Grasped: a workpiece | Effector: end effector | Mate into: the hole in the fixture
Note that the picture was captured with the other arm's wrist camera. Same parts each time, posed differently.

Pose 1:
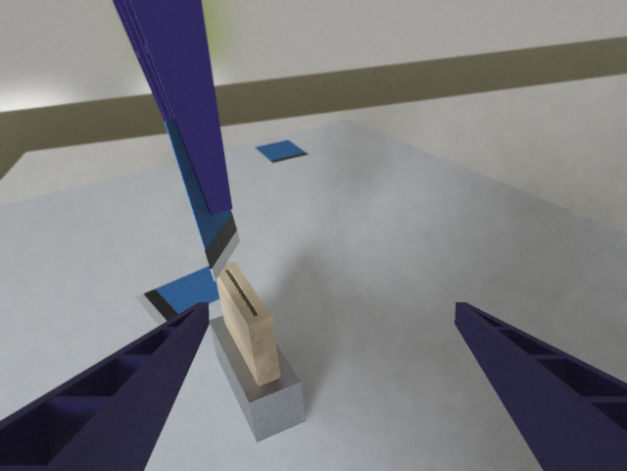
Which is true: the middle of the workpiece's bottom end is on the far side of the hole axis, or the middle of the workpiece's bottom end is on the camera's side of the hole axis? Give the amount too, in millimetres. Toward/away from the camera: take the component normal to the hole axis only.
camera's side, 0.4 mm
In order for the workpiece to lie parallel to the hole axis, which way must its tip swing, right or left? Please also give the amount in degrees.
left, 6°
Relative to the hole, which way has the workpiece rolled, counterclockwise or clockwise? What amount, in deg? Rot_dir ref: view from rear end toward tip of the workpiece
clockwise, 31°
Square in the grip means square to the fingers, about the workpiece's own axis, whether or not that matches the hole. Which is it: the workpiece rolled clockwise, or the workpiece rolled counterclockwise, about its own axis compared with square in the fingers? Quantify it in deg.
clockwise, 31°

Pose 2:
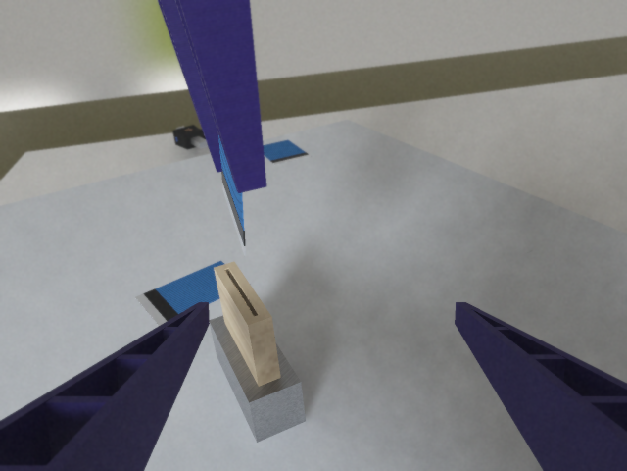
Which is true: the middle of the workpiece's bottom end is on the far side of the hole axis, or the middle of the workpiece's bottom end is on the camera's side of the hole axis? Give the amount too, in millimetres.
camera's side, 2.7 mm
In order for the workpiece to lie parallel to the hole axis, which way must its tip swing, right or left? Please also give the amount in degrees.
right, 4°
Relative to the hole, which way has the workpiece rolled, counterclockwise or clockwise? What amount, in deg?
clockwise, 7°
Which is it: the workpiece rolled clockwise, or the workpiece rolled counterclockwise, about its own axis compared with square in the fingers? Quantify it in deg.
counterclockwise, 1°

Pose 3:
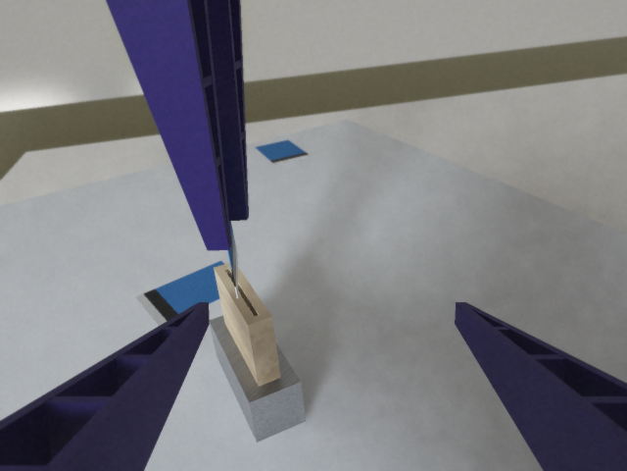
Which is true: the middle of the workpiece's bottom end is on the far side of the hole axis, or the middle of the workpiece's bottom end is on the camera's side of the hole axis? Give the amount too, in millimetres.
far side, 3.0 mm
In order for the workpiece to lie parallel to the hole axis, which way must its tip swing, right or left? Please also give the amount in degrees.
left, 1°
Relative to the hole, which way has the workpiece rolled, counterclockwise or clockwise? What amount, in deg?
clockwise, 17°
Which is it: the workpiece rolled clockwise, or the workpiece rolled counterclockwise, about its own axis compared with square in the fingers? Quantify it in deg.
counterclockwise, 15°
